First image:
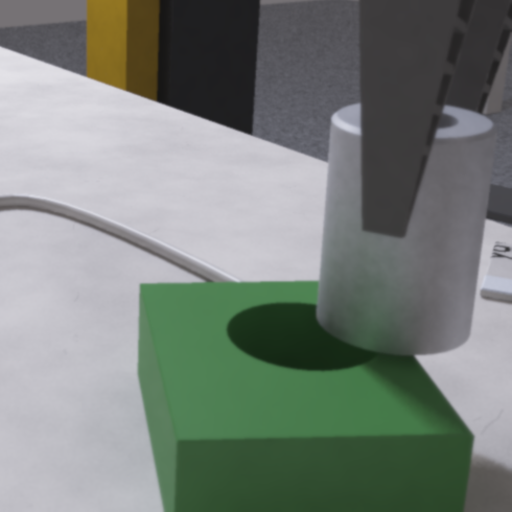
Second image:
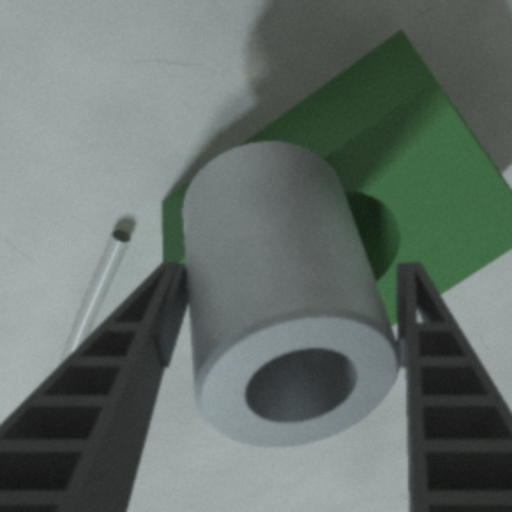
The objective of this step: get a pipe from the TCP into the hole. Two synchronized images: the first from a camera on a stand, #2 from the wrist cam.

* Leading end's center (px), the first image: (392, 320)
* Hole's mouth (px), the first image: (303, 334)
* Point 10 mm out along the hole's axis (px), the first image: (306, 299)
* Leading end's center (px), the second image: (265, 208)
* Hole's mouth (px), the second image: (329, 250)
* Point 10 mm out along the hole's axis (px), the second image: (337, 274)
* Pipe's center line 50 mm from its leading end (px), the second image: (297, 363)
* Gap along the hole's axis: 1.9 mm
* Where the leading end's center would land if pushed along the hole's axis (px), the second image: (264, 203)
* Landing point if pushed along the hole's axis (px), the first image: (391, 327)
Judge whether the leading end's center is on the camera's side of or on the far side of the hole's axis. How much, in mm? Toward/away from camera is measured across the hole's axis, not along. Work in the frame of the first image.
Far side, 10.9 mm
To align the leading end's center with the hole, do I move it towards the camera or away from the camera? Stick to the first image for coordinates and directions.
Towards
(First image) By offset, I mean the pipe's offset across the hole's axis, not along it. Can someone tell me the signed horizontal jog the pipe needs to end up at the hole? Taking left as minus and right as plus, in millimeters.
-22.4 mm
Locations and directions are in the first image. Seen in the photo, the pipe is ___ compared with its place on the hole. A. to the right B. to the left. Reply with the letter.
A
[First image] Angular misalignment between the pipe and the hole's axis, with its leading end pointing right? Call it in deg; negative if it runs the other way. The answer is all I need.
+0.4
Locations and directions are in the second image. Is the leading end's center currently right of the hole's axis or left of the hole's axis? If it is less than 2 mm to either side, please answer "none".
Left
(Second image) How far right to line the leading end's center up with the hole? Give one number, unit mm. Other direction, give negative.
+13.5
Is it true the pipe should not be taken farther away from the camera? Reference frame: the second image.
No
